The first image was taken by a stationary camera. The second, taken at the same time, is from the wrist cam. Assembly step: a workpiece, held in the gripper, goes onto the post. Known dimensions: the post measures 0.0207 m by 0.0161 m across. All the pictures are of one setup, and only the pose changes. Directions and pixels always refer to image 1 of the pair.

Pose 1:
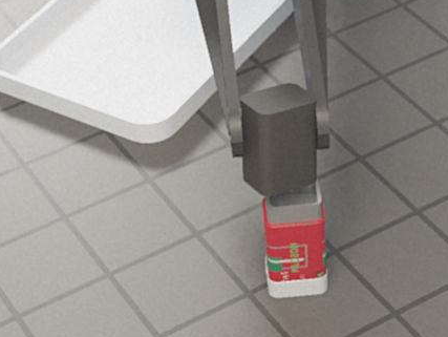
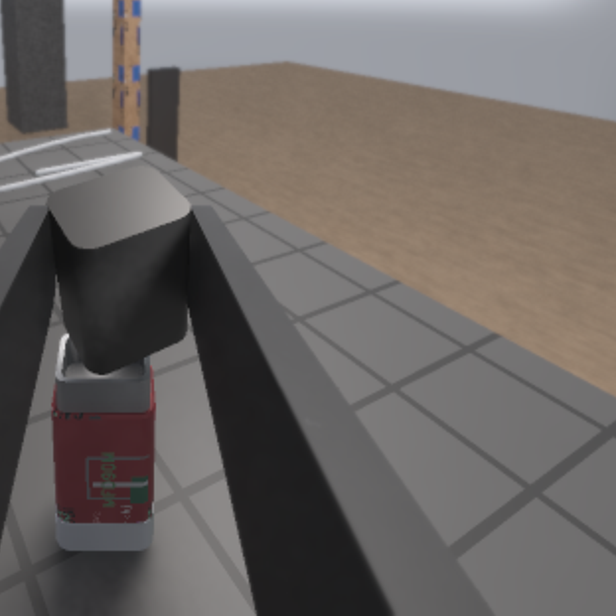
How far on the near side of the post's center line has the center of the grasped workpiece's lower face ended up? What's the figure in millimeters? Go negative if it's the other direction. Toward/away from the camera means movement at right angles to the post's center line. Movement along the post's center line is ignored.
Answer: 1.0
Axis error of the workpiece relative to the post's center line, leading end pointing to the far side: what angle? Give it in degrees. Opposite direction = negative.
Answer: -13
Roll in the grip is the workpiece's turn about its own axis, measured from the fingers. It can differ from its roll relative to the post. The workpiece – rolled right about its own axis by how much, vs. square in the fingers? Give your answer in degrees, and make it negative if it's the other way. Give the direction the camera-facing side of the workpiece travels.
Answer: 26
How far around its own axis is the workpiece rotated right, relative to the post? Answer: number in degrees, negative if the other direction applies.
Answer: 26
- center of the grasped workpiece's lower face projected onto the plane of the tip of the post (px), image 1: [280, 194]
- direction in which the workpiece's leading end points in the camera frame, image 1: [0.04, 0.87, 0.49]

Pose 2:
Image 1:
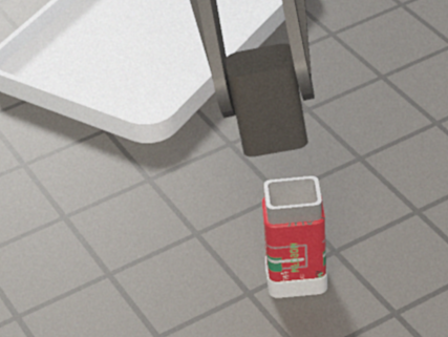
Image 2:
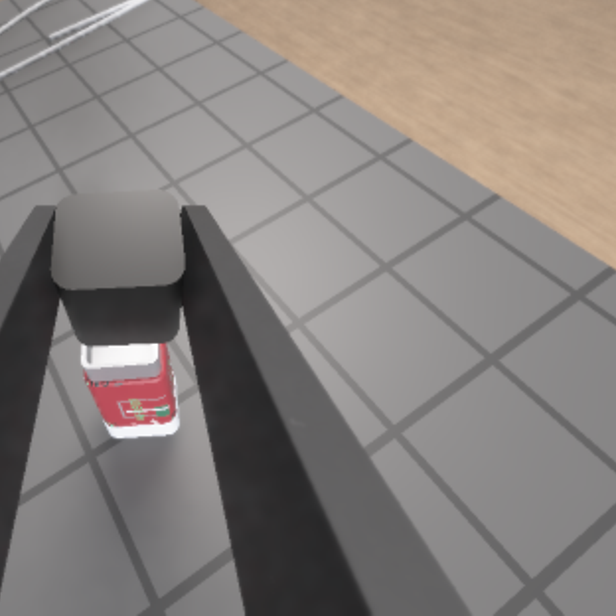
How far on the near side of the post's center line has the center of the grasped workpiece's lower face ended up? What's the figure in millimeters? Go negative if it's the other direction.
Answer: -3.6
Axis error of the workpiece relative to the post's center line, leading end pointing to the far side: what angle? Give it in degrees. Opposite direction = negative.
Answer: -10
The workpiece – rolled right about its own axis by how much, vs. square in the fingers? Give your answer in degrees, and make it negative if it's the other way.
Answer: 2
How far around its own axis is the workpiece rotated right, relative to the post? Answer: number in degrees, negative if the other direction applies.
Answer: 0
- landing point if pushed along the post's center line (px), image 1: [277, 186]
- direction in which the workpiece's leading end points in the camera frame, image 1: [0.18, 0.83, 0.53]

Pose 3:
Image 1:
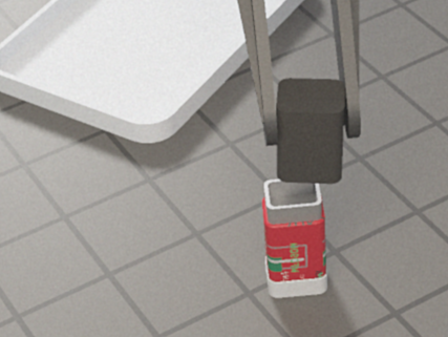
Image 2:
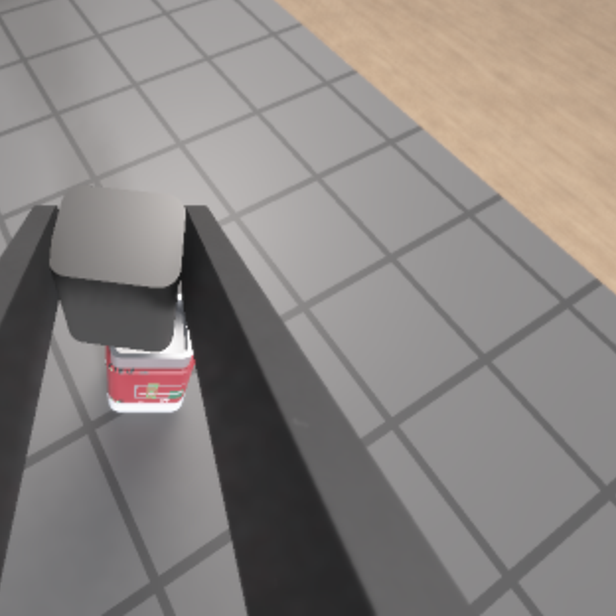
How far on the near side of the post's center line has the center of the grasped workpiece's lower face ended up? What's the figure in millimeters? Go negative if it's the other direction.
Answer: -0.6
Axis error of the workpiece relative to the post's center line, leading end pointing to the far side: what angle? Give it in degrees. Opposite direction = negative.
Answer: 0
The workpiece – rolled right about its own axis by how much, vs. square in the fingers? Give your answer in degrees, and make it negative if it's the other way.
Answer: -9
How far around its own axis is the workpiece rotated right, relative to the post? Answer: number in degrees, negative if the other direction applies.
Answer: -9
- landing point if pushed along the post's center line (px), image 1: [310, 190]
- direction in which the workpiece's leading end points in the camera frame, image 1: [0.04, 0.73, 0.68]

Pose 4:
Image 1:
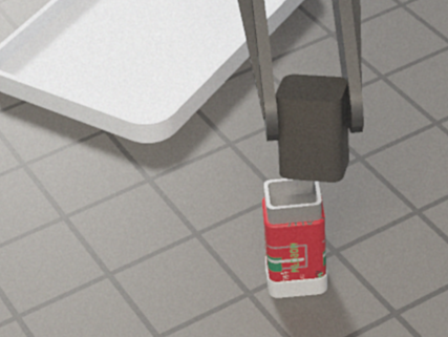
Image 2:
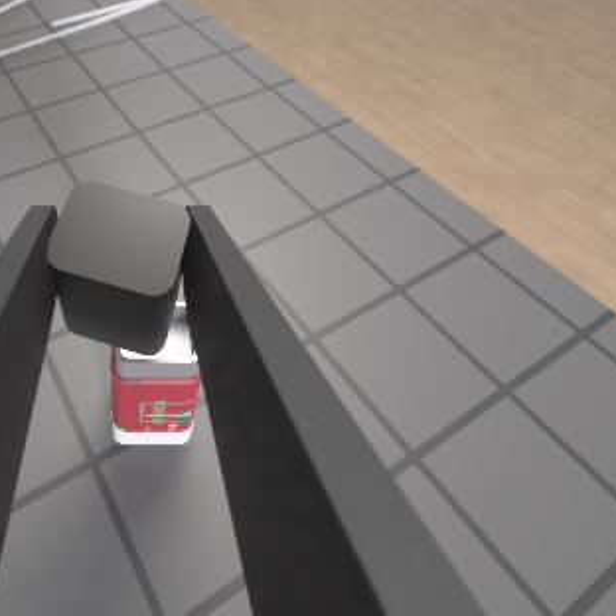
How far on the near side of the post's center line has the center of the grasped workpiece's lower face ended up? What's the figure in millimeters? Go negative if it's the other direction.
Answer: -0.5
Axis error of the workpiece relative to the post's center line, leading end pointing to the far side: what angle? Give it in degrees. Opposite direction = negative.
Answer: -10
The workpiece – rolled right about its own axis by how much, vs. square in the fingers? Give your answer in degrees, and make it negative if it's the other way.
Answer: -17
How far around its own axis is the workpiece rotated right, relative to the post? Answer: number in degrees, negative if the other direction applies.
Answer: -17
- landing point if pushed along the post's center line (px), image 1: [315, 190]
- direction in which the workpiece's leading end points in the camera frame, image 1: [0.07, 0.84, 0.53]
